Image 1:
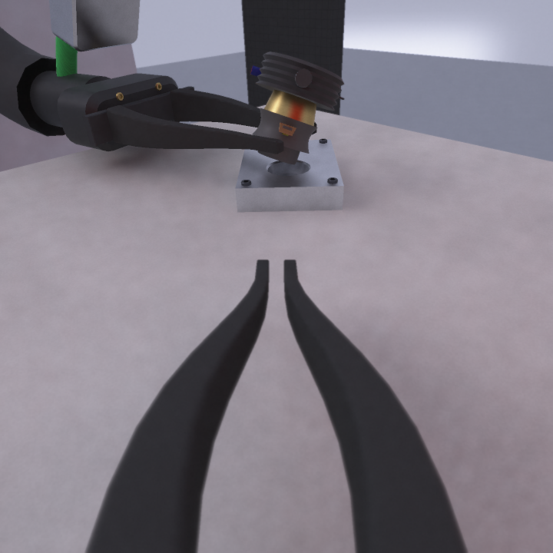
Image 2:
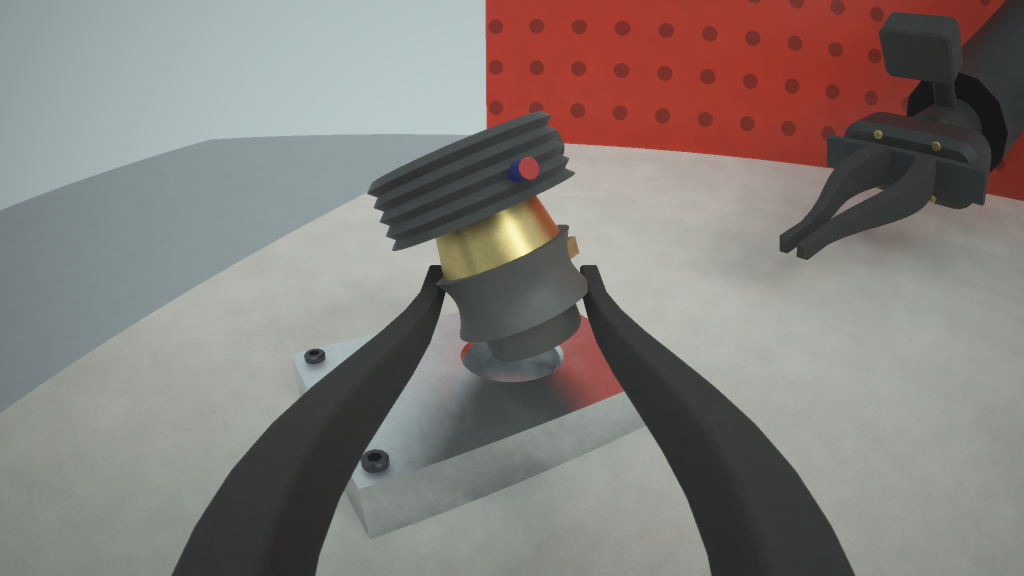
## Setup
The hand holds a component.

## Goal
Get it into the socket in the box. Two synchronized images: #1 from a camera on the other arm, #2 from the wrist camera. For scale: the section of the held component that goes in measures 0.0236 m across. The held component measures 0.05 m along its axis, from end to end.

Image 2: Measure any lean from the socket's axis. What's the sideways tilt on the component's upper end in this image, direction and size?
Left, 23°
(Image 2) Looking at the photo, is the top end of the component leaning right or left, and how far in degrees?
Left, 23°
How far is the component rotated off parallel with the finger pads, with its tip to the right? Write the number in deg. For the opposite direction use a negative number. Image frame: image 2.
22
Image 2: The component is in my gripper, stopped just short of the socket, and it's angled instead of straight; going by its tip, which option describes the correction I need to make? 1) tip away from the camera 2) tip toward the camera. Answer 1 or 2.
1
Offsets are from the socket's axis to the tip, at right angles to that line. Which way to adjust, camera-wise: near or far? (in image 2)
Far.
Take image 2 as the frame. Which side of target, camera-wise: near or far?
Near.
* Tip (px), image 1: (276, 158)
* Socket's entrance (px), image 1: (288, 167)
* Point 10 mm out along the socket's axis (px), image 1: (288, 150)
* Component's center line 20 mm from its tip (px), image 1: (287, 122)
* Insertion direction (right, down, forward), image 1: [0.03, 0.82, 0.57]
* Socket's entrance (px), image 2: (512, 354)
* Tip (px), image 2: (537, 338)
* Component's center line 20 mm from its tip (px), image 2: (505, 263)
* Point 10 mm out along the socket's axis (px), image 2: (512, 319)
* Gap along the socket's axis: 6.8 mm
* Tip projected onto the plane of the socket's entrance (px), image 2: (537, 362)
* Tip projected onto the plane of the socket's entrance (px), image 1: (276, 169)
